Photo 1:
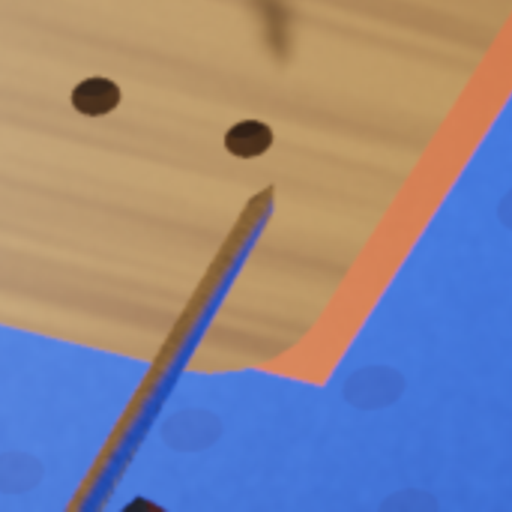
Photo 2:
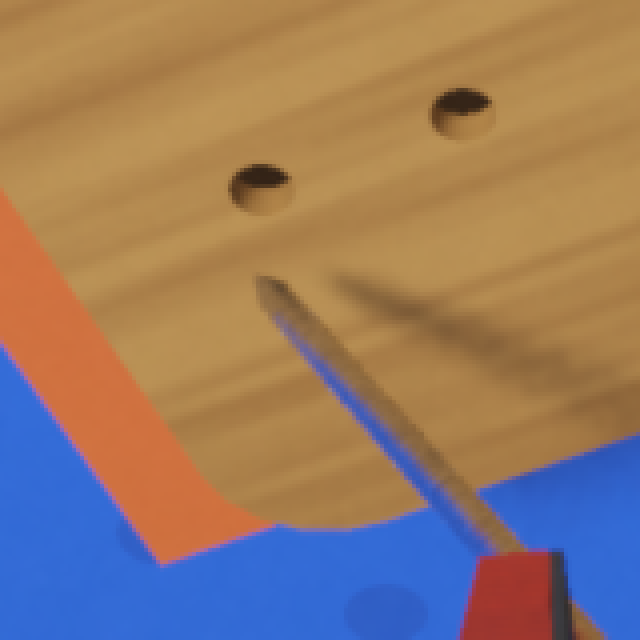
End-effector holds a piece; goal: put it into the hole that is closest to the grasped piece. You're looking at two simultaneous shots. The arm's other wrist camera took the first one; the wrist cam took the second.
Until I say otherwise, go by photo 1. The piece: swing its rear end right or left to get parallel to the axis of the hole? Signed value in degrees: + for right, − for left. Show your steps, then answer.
Tip at [272, 186]
30 mm back along its center line: [143, 408]
If it were straight, that would be at [352, 476]
The difference has a component of 184.3 px left
At about 14.06 px/mm, that's 184.3 / 14.06 = 13.1 mm
Its rear end leans asin(13.1 / 30) = 26° that way, so its tip points right
Answer: 26

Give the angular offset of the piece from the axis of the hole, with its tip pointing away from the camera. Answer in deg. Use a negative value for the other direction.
15
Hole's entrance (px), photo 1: [248, 139]
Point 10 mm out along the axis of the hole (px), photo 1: [270, 219]
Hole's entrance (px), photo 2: [261, 190]
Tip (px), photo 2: [255, 275]
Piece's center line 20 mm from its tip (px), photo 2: [377, 413]
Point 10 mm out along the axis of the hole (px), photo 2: [251, 297]
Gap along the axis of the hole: 6.9 mm
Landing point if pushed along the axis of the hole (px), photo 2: [263, 202]
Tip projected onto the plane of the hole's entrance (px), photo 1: [257, 131]
